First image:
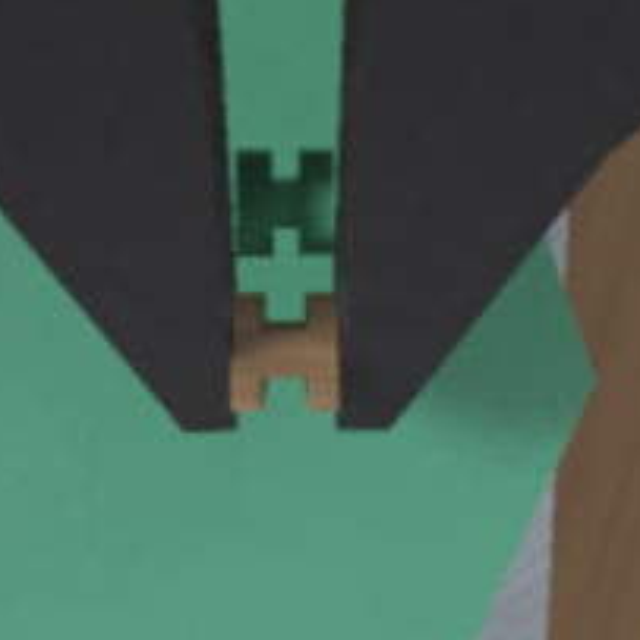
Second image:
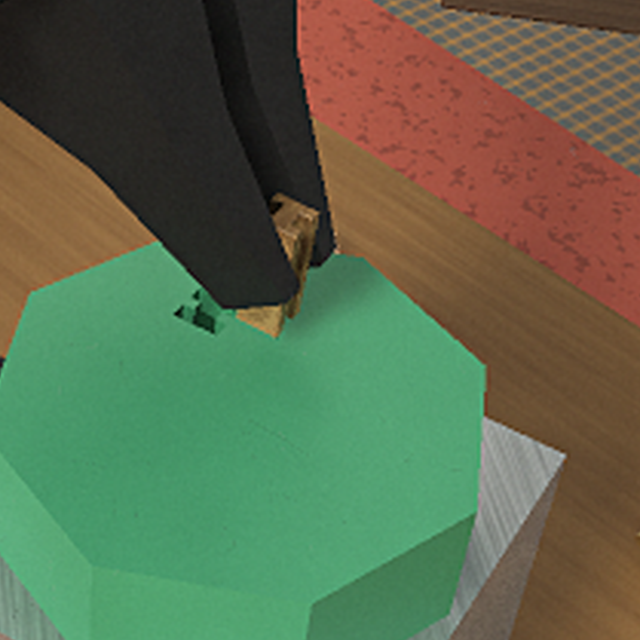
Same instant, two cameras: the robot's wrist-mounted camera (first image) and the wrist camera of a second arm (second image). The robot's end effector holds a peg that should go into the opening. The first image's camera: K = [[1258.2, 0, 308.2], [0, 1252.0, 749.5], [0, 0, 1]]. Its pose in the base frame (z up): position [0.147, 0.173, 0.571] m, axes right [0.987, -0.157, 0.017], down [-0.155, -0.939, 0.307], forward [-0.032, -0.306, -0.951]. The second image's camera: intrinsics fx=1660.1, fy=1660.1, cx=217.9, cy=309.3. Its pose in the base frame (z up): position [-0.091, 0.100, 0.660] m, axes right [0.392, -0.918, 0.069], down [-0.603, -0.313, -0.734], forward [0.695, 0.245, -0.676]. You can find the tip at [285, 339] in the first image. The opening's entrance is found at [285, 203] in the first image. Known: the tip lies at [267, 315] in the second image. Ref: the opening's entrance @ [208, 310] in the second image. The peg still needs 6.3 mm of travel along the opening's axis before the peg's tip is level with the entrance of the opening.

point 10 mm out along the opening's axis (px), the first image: [285, 192]
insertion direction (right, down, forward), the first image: [-0.02, -0.31, 0.95]
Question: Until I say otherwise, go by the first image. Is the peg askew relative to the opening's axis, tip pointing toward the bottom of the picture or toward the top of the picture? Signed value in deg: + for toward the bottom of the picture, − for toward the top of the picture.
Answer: -3
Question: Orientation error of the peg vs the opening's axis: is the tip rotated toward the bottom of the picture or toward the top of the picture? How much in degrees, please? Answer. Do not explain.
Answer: up, 3 degrees
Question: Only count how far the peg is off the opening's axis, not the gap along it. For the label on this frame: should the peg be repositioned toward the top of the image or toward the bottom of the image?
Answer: Top
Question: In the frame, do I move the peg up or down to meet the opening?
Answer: up
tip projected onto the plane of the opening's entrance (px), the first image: [285, 339]
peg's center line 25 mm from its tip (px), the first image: [285, 352]
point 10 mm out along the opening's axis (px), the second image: [211, 275]
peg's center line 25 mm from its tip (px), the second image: [284, 224]
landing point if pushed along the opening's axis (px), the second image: [265, 338]
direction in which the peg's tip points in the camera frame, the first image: [-0.02, -0.35, 0.93]
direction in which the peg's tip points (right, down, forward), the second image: [-0.11, 0.71, 0.69]
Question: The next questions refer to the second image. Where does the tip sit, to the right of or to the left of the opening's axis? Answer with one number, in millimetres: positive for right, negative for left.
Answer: 12
